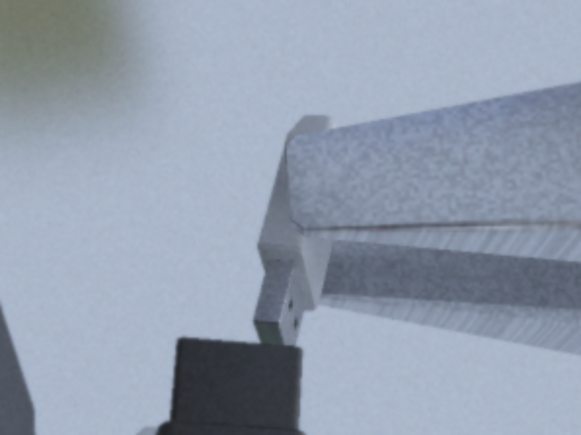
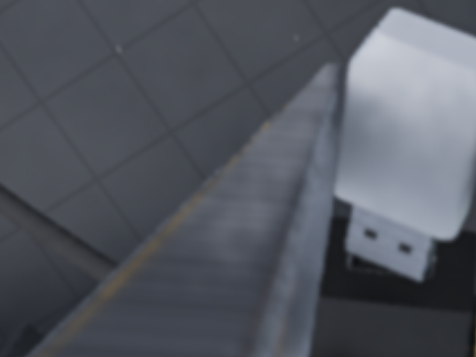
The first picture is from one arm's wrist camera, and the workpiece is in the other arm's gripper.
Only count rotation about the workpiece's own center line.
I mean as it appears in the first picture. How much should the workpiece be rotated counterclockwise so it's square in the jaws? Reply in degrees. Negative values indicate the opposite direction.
-19
